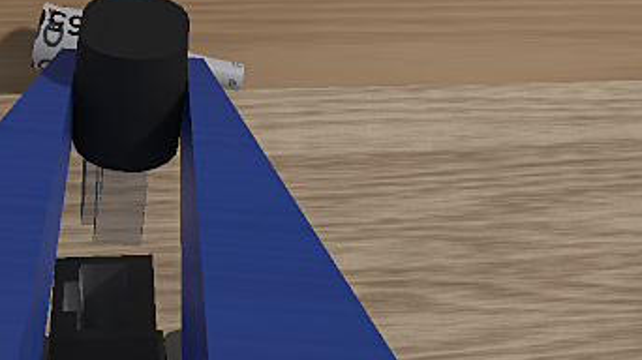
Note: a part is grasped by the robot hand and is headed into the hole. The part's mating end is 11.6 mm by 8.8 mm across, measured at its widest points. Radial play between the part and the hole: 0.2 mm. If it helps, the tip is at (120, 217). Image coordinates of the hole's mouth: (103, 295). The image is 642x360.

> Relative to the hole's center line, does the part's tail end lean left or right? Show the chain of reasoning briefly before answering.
Tip at (120, 217)
30 mm back along its center line: (133, 37)
If it were straight, that would be at (112, 38)
The difference has a component of 21.6 px right
At about 7.98 px/mm, that's 21.6 / 7.98 = 2.7 mm
Its tail end leans asin(2.7 / 30) = 5° that way, so its tip points left
Final answer: Right
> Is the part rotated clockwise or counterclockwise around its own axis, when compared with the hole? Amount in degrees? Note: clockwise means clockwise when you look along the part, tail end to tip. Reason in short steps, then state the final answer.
Across its tip, its midline runs from (90, 214) to (150, 220)
Matched to the hole, that would run from (89, 216) to (150, 218)
So it's rolled about 6° clockwise
Final answer: 6° clockwise
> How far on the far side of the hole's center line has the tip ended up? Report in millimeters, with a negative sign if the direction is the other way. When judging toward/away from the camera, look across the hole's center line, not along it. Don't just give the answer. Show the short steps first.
Tip at (120, 217), hole at (103, 295)
Gap along the axis ≈ 9.0 mm
Pushed straight in, it lands at (122, 262)
Its miss has a component of 31.3 px away from the camera
Scale that way ≈ 5.14 px/mm
Offset = 31.3 / 5.14 = 6.1 mm
Final answer: +6.1
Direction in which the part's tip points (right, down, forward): [-0.07, 0.85, 0.52]
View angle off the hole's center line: 42°
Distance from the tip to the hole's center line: 6.8 mm
